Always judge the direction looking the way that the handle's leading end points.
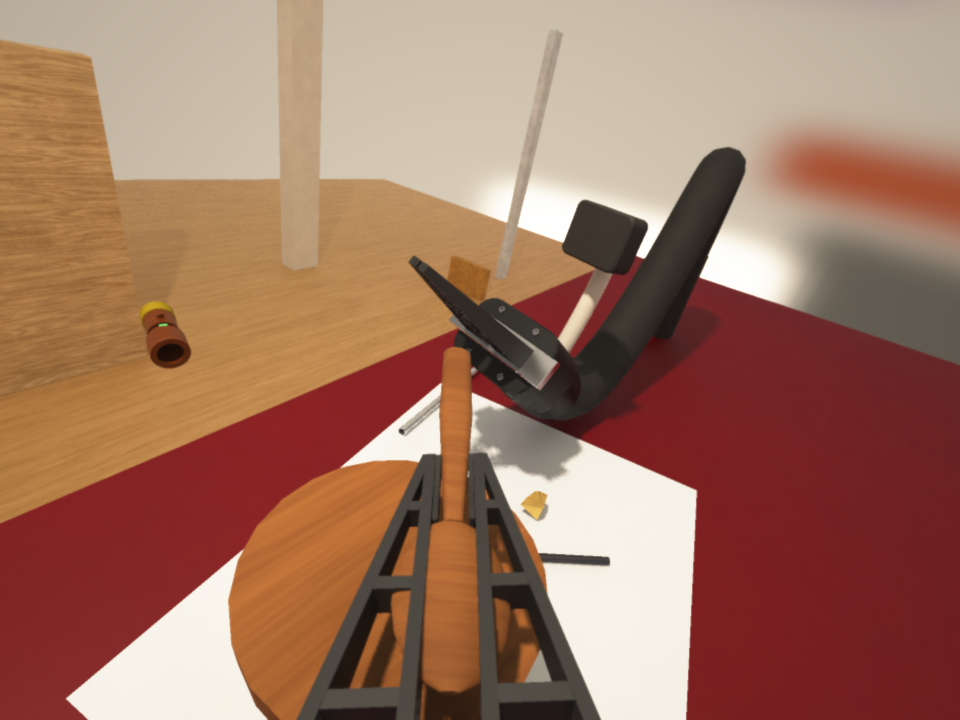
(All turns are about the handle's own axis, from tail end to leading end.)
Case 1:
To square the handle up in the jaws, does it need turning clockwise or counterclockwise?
Counterclockwise

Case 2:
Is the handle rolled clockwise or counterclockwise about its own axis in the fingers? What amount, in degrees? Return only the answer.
Clockwise, 10.9 deg
